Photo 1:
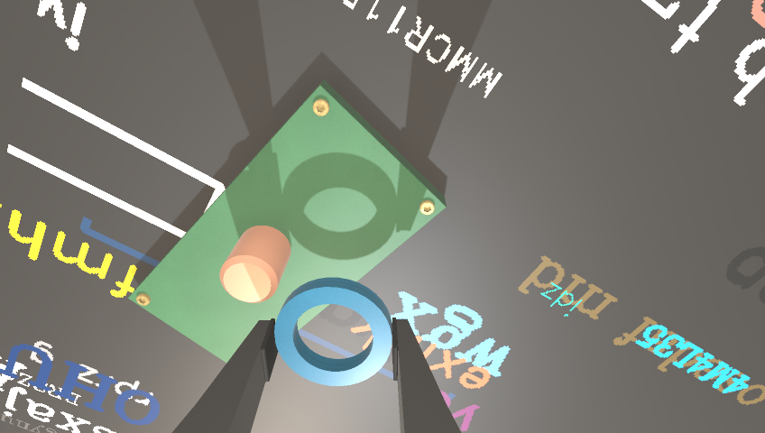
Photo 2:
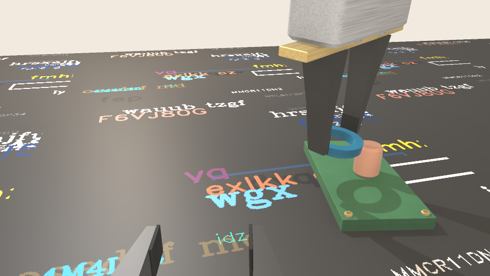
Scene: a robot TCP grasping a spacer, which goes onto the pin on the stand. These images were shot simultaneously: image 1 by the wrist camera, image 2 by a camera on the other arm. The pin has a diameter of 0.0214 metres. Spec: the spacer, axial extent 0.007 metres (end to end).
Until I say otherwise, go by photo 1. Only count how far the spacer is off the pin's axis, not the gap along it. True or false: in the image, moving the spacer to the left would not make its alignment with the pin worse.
True

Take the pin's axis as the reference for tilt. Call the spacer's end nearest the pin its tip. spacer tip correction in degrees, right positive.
-3

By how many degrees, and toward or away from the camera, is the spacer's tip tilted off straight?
6 degrees, away from the camera.

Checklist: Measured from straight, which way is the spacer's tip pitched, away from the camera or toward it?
The tip is pitched 6° away from the camera.

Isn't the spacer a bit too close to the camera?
No
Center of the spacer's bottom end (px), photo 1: [335, 327]
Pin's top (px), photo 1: [247, 283]
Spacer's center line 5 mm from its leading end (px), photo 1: [333, 335]
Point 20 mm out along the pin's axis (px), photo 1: [228, 319]
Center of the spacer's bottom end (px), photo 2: [334, 145]
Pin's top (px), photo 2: [370, 144]
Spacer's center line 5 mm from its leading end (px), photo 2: [335, 139]
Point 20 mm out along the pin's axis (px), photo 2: [373, 121]
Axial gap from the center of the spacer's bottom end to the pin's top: 5 mm
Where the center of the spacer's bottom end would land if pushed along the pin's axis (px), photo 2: [333, 151]
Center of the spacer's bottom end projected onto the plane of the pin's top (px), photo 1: [337, 317]

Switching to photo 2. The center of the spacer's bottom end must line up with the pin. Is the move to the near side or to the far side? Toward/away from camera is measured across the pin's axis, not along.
Far side
